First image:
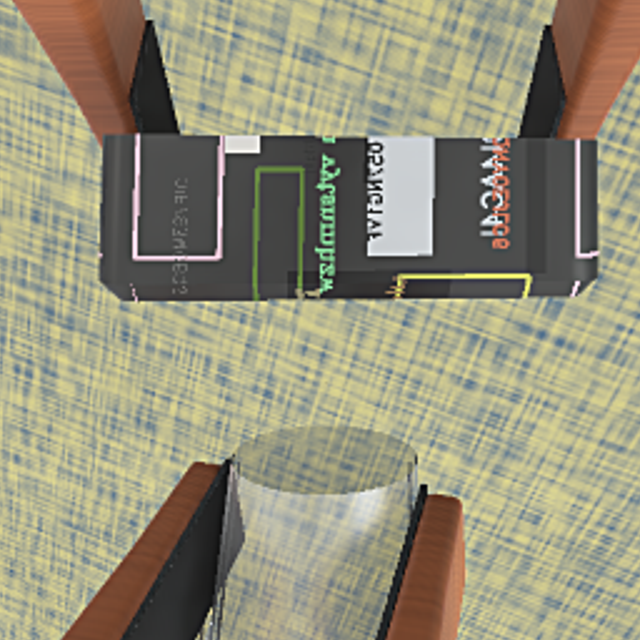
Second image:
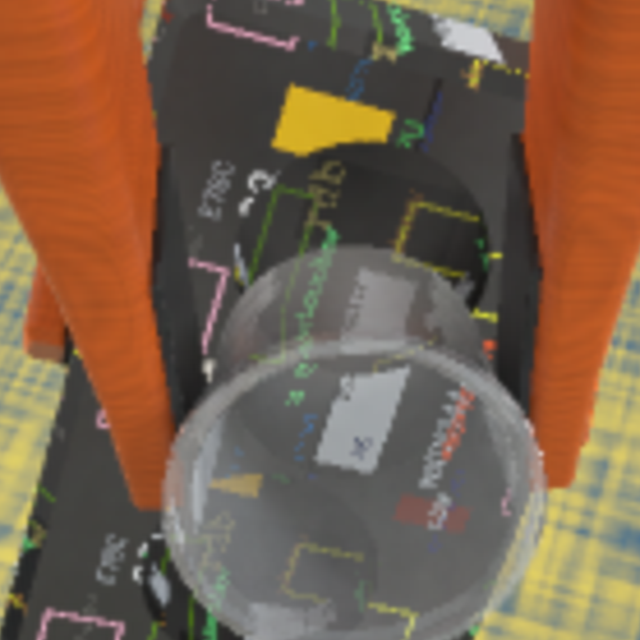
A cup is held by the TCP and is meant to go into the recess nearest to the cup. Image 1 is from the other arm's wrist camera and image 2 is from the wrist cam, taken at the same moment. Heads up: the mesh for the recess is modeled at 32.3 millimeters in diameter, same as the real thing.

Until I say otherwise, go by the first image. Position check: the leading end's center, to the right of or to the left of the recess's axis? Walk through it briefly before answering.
Leading end at (325, 456), recess at (348, 270)
Gap along the axis ≈ 28.6 mm
Pushed straight in, it lands at (328, 270)
Its miss has a component of 19.8 px left
Scale that way ≈ 6.38 px/mm
Offset = 19.8 / 6.38 = 3.1 mm
Final answer: Left
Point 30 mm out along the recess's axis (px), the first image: (345, 466)
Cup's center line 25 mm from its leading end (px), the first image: (317, 622)
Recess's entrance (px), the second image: (363, 261)
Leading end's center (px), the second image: (351, 365)
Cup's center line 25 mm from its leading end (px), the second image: (356, 491)
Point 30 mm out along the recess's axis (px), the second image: (380, 374)
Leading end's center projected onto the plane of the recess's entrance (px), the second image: (339, 259)
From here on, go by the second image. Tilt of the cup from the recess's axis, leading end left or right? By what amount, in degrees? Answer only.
Right, 2 deg
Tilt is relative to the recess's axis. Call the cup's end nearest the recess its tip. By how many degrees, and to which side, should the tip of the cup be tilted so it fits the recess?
2° to the left
